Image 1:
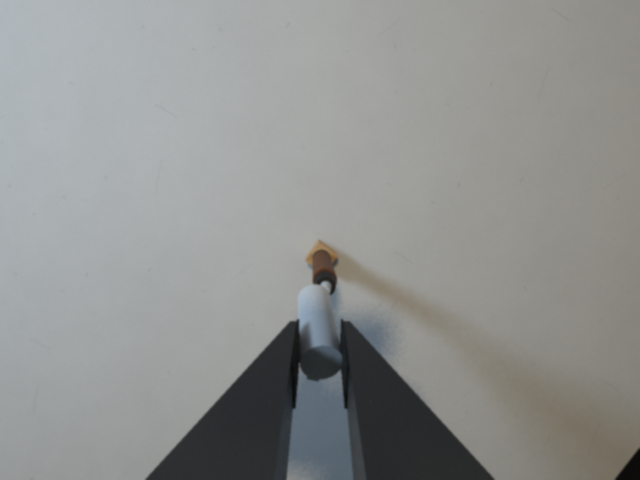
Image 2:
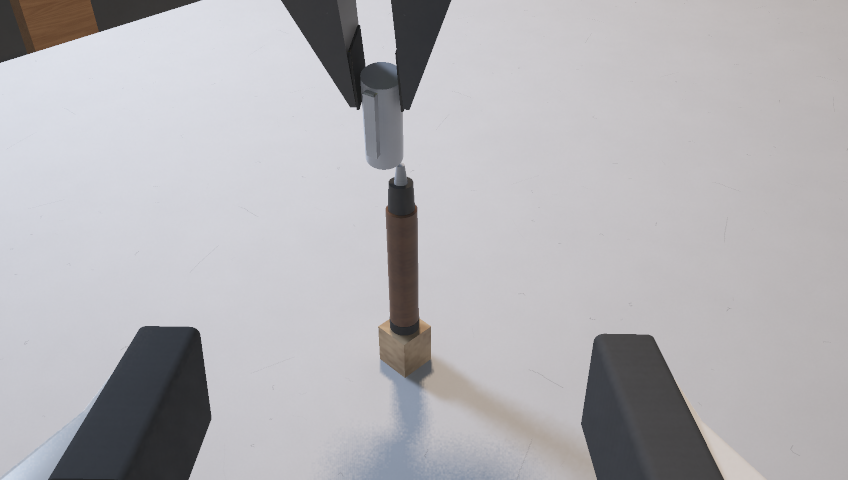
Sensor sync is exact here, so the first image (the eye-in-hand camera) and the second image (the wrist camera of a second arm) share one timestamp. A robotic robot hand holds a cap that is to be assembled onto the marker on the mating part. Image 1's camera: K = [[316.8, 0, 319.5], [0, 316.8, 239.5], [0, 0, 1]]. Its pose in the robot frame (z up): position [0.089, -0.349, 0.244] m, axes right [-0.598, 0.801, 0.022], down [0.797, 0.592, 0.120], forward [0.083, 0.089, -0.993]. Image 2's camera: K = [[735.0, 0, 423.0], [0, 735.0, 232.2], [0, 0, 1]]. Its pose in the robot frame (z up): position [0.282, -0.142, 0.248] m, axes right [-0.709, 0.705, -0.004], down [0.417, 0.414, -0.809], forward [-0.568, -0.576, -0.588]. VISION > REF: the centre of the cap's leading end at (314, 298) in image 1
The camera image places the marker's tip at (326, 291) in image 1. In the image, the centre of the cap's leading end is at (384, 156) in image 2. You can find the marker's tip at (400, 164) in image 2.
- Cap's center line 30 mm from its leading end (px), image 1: (319, 344)
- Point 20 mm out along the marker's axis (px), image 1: (328, 305)
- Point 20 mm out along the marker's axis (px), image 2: (399, 117)
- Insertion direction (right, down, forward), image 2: [0.00, 0.81, 0.59]
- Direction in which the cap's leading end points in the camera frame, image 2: [-0.02, 0.62, 0.79]
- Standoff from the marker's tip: 4 mm
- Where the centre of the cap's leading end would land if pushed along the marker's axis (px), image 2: (384, 166)
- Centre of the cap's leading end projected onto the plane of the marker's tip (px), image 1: (314, 295)
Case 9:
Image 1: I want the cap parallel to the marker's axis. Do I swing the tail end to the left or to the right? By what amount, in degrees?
Left, 2.3°
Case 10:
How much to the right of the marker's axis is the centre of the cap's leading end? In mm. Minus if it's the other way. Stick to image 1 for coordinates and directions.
-6
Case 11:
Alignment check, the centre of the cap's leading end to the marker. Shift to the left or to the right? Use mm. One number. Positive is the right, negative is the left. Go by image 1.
6
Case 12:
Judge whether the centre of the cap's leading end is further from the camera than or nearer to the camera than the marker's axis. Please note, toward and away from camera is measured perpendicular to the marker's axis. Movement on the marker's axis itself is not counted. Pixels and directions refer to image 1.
Further
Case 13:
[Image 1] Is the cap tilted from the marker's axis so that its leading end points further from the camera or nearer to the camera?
Nearer
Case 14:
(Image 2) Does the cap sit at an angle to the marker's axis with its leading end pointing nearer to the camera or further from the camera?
Further
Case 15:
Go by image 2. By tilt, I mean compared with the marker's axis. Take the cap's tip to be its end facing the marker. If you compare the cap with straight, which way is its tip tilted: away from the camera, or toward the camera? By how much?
Away from the camera, 15.8 degrees
